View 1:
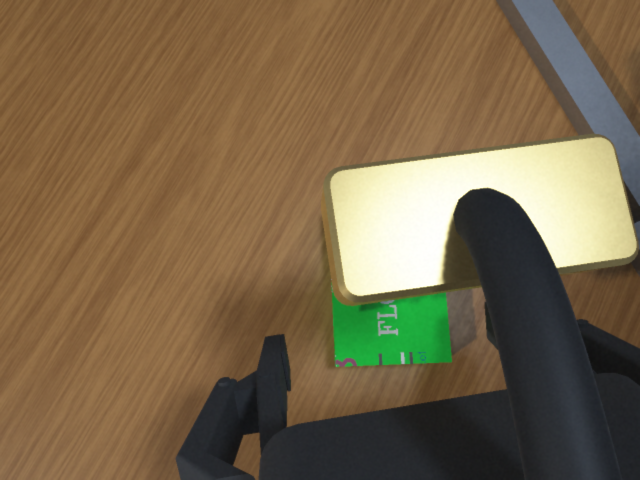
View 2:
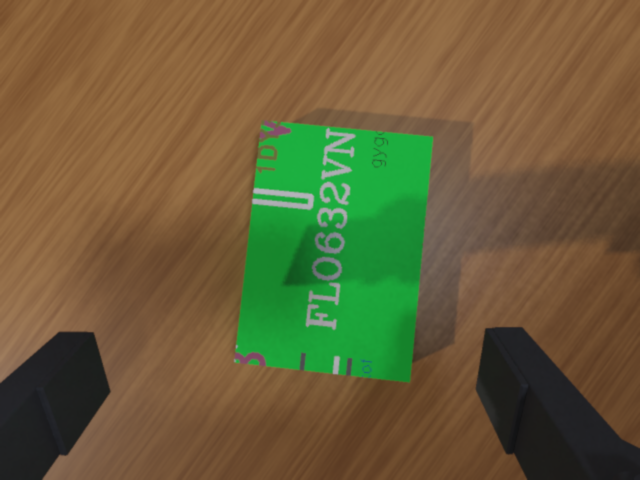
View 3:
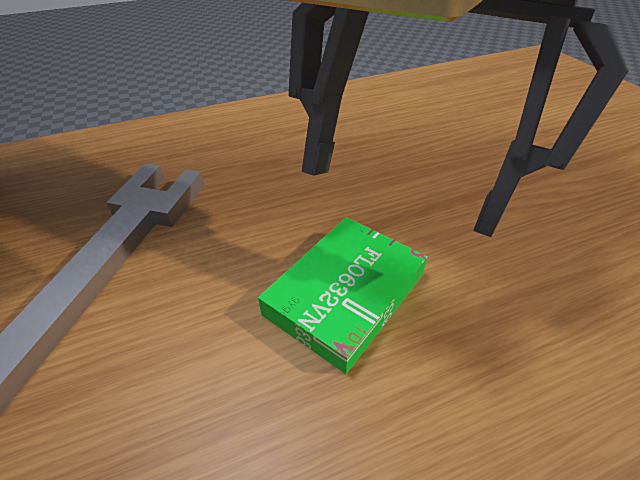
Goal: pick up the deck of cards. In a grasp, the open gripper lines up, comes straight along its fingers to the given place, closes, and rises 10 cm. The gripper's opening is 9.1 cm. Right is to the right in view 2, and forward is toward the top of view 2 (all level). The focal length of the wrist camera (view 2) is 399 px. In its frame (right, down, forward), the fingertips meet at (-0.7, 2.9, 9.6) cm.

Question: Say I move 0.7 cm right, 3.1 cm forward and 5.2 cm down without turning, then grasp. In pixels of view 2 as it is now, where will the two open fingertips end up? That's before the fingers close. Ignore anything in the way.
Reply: (202, 243) and (446, 239)

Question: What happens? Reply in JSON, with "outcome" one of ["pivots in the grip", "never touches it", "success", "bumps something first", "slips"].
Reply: {"outcome": "success"}
